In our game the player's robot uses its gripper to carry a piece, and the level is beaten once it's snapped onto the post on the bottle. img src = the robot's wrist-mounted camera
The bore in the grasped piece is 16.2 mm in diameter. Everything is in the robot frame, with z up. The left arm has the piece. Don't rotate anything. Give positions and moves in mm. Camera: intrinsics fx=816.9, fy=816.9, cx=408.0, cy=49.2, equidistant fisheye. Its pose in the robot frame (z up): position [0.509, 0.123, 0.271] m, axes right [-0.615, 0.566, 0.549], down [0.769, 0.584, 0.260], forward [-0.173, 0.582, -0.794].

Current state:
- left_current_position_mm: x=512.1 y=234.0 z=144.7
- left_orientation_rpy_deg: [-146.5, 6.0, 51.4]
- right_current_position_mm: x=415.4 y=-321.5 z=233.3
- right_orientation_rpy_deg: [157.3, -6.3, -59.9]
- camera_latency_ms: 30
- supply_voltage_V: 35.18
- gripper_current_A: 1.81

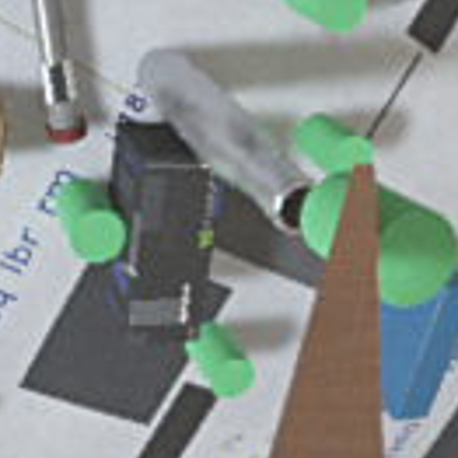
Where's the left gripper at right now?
x=512.1 y=234.0 z=144.7

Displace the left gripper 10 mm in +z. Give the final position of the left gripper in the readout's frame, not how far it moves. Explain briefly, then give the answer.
Now at x=512.1 y=234.0 z=144.7
Move by x=0.0 y=0.0 z=10.0
x: 512.1 + 0.0 = 512.1
y: 234.0 + 0.0 = 234.0
z: 144.7 + 10.0 = 154.7
Answer: x=512.1 y=234.0 z=154.7
